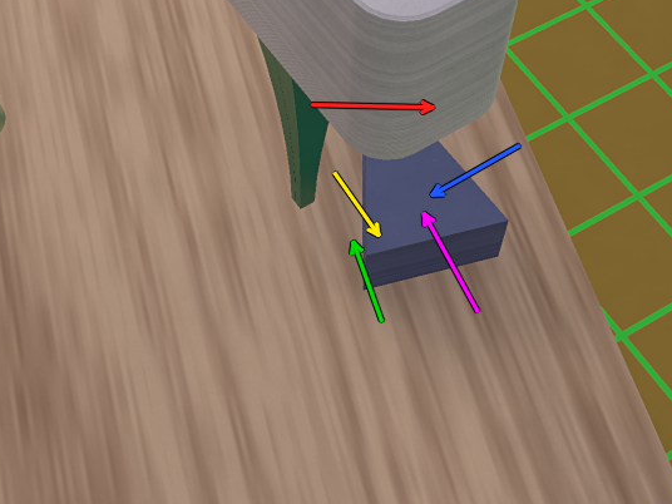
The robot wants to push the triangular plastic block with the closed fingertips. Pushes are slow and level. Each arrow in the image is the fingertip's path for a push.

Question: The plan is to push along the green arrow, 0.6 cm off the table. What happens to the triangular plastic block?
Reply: It slides, and turns clockwise by about 25° (seen from above).
